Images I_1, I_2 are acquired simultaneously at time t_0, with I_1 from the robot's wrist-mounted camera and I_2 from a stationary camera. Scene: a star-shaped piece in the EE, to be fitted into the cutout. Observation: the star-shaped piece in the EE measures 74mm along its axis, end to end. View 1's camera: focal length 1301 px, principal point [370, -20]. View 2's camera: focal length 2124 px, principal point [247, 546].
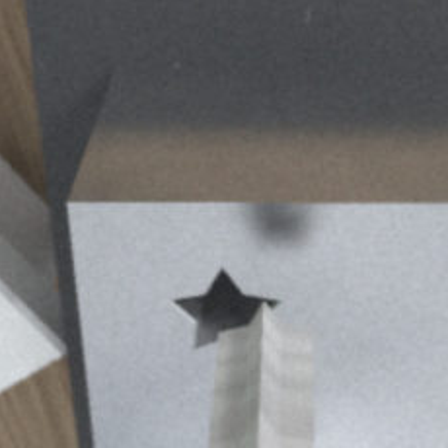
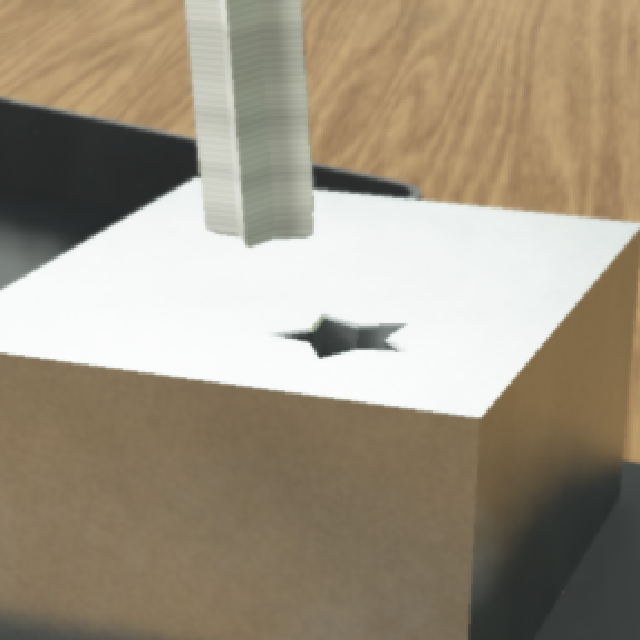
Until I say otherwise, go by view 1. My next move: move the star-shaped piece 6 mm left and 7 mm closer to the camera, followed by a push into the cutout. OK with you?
No. That move goes the wrong way. Swing the star-shaped piece's tail end 2° left and 6° farther from the camera, pivoting on its leading end. Shift the star-shaped piece 6 mm left and 7 mm farther from the camera. Then push it straight in.
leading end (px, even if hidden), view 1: [266, 340]
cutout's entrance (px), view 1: [225, 315]
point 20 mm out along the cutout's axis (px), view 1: [208, 426]
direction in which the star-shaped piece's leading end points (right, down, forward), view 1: [-0.05, -0.34, 0.94]
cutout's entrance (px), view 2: [345, 336]
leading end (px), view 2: [266, 231]
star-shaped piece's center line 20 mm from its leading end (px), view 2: [251, 29]
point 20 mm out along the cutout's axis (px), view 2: [350, 141]
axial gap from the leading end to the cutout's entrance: 12 mm
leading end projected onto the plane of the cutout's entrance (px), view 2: [264, 345]
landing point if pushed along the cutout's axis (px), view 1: [272, 279]

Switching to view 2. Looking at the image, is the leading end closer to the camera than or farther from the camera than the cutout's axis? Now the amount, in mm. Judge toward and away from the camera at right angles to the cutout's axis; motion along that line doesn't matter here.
closer, 4 mm

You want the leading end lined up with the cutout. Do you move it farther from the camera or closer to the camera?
farther
